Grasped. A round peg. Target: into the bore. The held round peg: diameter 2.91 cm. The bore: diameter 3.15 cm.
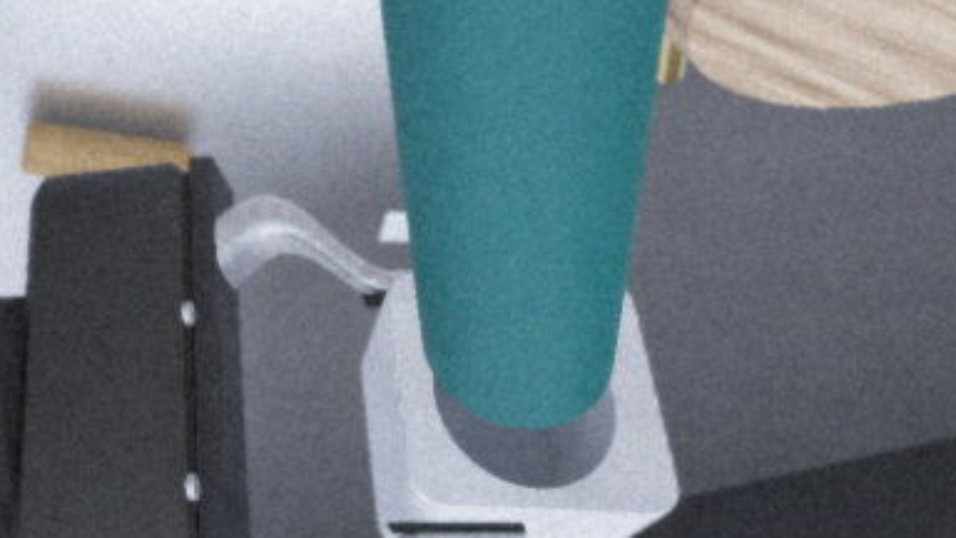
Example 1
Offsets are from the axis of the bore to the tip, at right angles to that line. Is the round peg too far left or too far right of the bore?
left
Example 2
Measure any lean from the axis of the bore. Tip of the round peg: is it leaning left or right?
Right.
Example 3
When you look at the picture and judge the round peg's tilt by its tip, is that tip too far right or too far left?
The tip is too far right.
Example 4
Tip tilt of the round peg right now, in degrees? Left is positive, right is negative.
-10°
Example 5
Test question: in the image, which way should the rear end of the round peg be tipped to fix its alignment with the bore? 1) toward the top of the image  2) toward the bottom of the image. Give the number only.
2
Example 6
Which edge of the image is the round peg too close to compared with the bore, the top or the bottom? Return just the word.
top
